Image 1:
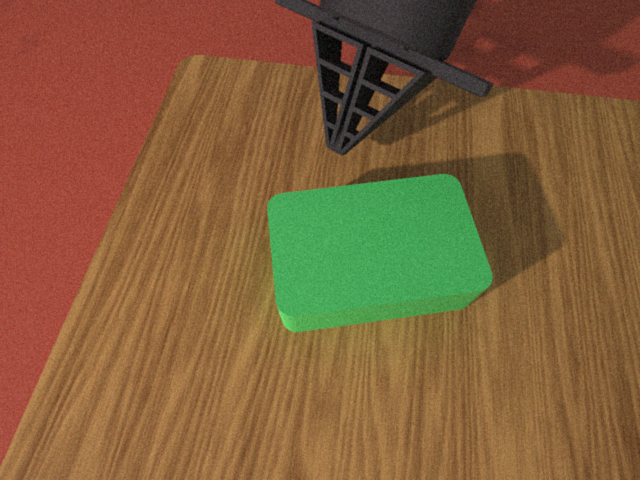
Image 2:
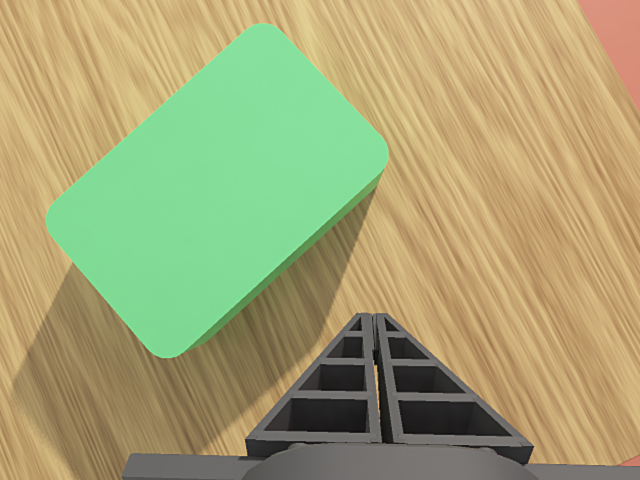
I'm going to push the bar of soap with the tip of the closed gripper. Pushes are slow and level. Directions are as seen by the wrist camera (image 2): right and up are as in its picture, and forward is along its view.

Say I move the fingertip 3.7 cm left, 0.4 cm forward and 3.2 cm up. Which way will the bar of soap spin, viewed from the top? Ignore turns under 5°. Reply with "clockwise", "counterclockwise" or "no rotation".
no rotation

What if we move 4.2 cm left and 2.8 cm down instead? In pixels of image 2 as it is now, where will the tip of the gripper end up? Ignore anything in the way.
(232, 412)

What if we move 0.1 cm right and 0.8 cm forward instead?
(370, 316)

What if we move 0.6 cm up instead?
(371, 300)

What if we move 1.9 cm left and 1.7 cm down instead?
(309, 377)
